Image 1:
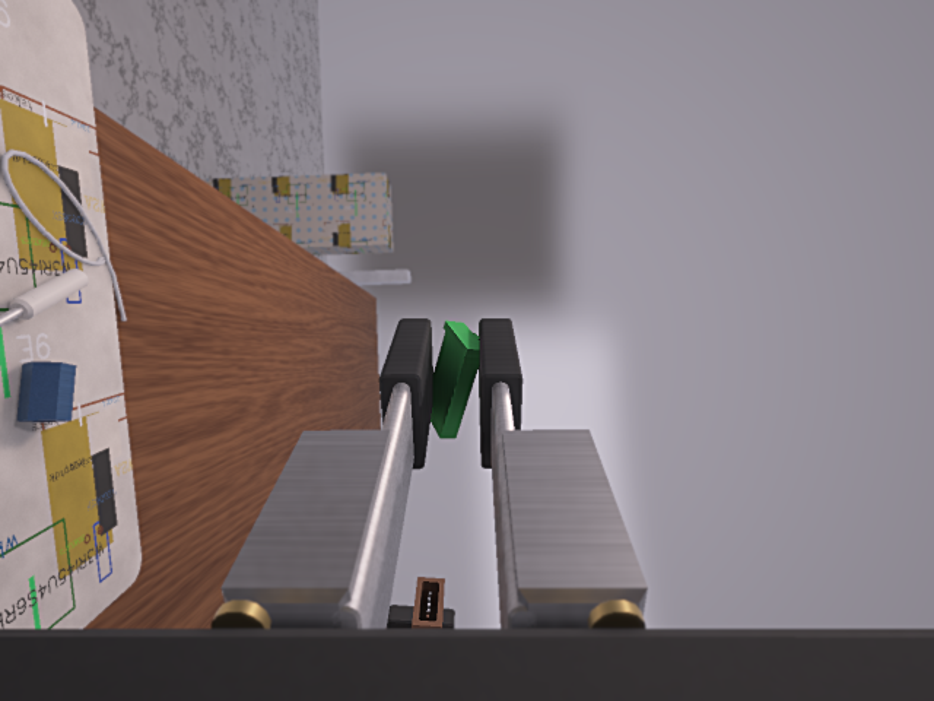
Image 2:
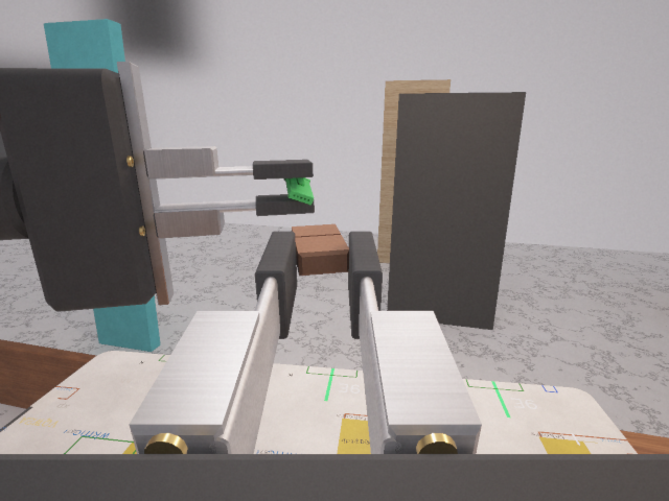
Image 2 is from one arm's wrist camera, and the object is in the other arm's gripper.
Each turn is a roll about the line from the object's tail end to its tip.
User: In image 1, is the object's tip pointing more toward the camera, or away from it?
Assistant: away
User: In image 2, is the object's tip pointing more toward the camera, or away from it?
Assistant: toward
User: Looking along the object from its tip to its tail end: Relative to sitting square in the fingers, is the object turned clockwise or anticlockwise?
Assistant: clockwise
